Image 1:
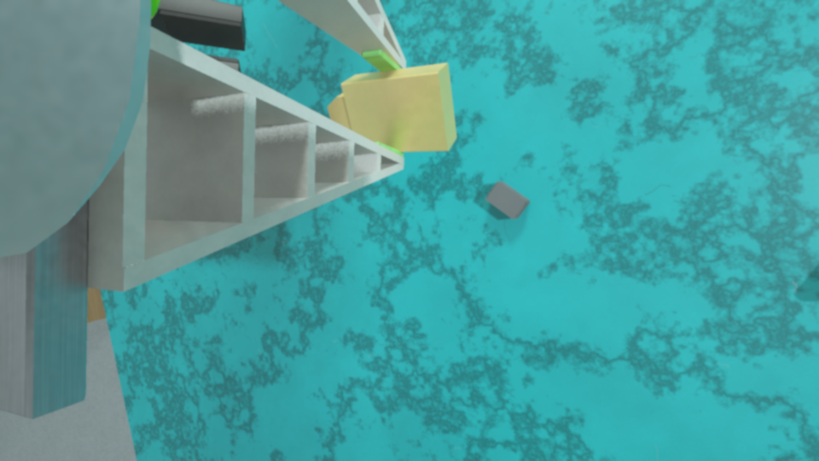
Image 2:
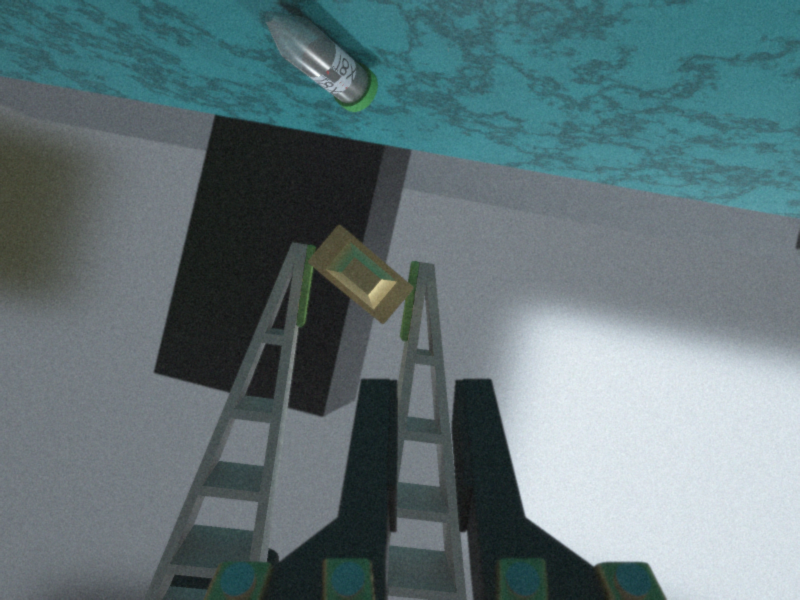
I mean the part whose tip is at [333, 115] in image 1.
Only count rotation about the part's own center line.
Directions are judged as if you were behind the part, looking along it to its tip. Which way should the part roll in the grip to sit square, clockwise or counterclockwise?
Clockwise
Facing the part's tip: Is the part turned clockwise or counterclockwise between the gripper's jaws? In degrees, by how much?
Clockwise, 31.6 degrees
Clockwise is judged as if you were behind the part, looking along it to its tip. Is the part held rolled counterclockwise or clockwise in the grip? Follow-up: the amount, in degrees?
Counterclockwise, 31.6 degrees
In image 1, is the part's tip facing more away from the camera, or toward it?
Away
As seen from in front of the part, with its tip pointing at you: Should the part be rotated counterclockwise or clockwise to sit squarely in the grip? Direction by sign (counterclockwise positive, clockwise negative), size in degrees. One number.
+31.6
